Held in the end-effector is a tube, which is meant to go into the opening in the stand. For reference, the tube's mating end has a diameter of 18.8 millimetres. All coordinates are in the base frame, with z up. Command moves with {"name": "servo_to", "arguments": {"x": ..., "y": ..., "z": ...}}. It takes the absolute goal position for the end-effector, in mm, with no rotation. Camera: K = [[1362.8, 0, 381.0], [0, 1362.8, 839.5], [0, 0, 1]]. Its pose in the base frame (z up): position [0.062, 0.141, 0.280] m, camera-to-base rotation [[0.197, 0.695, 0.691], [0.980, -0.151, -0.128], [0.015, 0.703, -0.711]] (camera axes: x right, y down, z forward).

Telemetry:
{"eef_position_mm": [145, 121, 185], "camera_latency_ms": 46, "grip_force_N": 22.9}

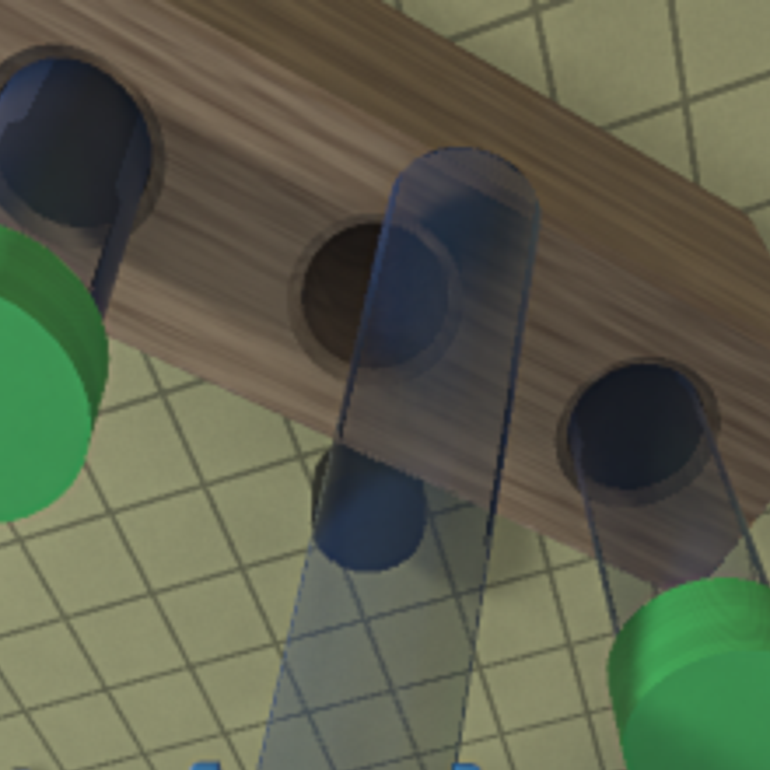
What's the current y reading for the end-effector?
121

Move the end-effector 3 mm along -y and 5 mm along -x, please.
{"name": "servo_to", "arguments": {"x": 140, "y": 118, "z": 185}}

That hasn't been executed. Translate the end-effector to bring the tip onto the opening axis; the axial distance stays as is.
{"name": "servo_to", "arguments": {"x": 155, "y": 108, "z": 185}}
